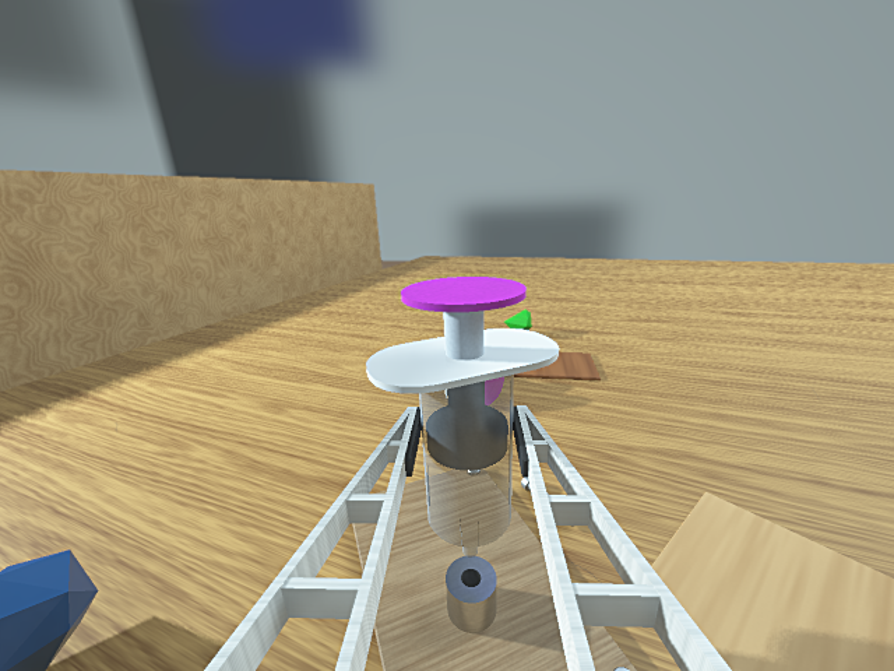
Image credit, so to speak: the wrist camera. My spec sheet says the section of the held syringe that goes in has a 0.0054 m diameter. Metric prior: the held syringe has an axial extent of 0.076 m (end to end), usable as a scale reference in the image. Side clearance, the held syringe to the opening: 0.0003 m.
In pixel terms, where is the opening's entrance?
(471, 577)
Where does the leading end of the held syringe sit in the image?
(470, 550)
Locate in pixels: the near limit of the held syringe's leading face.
(470, 557)
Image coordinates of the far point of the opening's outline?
(470, 568)
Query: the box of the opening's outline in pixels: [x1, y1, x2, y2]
[460, 568, 481, 587]
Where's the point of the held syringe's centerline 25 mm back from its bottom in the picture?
(468, 478)
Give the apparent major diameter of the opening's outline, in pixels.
20
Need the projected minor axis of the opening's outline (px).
19
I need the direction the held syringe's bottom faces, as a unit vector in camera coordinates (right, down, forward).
[0.04, 0.94, 0.33]
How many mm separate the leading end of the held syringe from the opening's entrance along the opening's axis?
10 mm
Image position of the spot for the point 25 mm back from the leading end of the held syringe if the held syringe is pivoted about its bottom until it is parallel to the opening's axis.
(468, 478)
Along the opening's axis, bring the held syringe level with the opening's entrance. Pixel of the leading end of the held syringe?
(471, 577)
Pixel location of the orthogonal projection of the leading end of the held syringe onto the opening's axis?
(470, 550)
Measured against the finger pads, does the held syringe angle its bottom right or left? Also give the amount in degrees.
0.0°
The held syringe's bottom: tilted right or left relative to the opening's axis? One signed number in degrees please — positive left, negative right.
0.0
